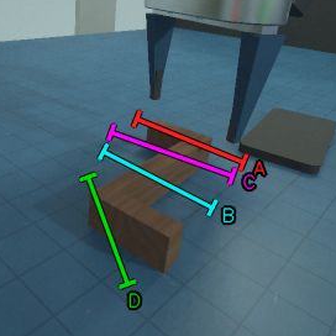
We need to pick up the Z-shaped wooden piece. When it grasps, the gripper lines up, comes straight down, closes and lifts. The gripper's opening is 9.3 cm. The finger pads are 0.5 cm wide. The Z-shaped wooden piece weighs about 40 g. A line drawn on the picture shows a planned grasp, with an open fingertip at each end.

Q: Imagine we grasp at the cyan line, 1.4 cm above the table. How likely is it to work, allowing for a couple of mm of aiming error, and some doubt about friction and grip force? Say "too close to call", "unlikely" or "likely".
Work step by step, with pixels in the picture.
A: Open fingertips: (103, 151) and (212, 207)
Way in: clear.
The fingers overlap it by 0.9 cm from their tips.
Width at the pads: 1.3 cm
Once gripped, the pads press on it head-on.
Weight: about 40 g
Center of mass: (159, 175), 0.9 cm horizontally from the middle of where it's gripped
The pads can hold that.
Answer: likely
